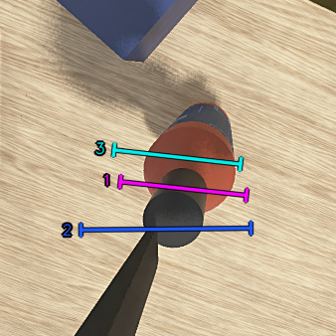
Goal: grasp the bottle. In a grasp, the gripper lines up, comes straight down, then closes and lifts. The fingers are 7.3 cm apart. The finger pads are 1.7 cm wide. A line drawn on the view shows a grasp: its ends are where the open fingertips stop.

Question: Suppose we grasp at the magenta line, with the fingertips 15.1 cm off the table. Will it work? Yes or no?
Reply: Yes
